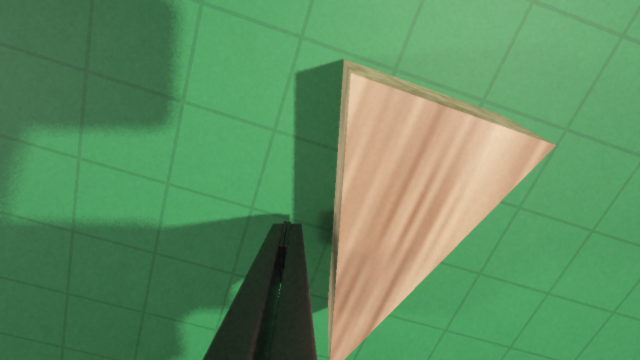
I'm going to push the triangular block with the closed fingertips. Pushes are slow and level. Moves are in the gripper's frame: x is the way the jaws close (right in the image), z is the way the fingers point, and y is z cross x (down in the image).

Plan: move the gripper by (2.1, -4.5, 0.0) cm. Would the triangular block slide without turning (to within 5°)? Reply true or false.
false

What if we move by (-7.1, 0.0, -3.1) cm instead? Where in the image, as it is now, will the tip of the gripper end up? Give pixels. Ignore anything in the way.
(21, 294)

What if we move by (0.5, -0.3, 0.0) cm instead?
(301, 232)
